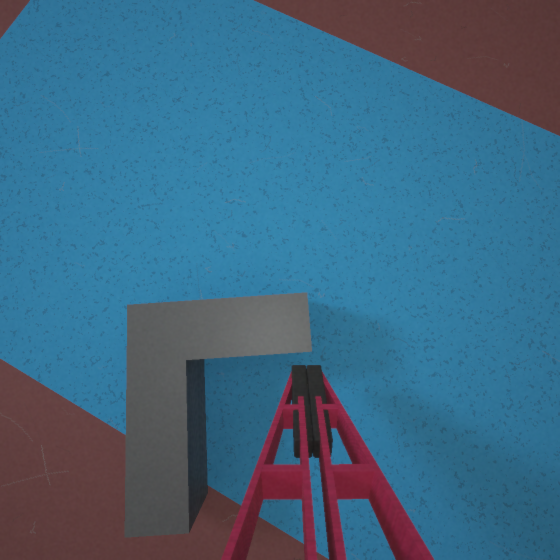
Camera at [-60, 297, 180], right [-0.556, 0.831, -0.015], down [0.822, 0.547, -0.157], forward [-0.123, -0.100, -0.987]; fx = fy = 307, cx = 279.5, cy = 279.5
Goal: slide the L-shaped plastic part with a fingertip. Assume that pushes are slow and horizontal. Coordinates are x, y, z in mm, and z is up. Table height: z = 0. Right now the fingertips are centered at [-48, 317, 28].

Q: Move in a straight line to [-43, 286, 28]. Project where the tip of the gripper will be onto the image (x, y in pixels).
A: [247, 344]

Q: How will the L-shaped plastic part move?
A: It slides, and turns counterclockwise by about 10° (seen from above).

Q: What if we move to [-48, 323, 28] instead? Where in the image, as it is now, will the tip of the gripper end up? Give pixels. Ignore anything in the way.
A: [315, 379]

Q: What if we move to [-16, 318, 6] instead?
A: [271, 419]
